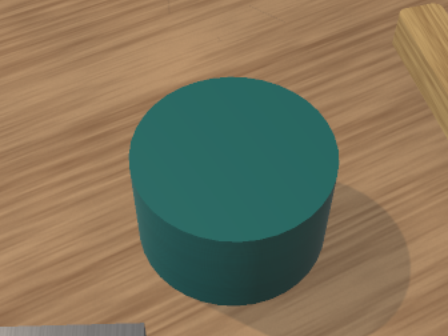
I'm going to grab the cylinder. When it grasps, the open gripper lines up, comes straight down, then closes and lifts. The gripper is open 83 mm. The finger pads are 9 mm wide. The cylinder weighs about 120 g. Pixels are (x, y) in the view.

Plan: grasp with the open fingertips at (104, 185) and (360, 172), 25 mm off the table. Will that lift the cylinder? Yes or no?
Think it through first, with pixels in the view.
Way in: clear.
The fingers overlap it by 14 mm from their tips.
Width at the pads: 64 mm
Once gripped, the pads press on it head-on.
Weight: about 120 g
Center of mass: (232, 189), 1 mm horizontally from the middle of where it's gripped
The pads can hold that.
Answer: Yes
